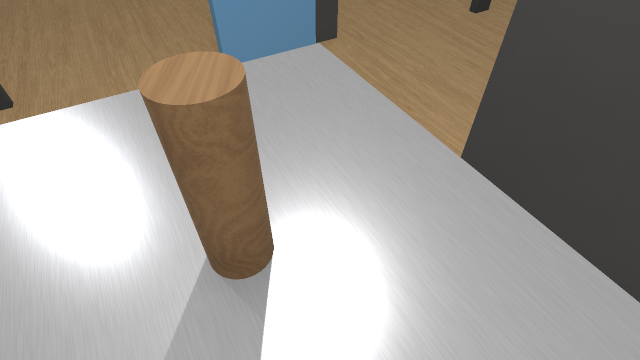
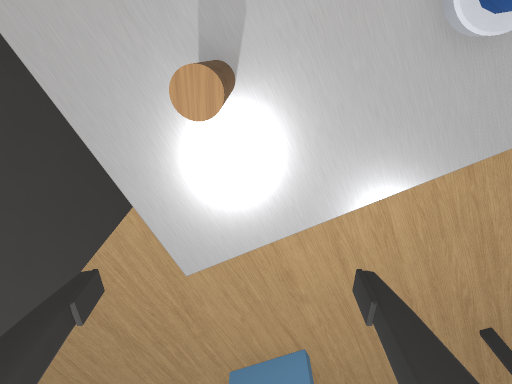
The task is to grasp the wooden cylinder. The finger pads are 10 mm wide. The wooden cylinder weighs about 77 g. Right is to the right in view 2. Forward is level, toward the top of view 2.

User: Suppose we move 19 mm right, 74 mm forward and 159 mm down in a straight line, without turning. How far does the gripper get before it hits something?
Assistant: About 146 mm
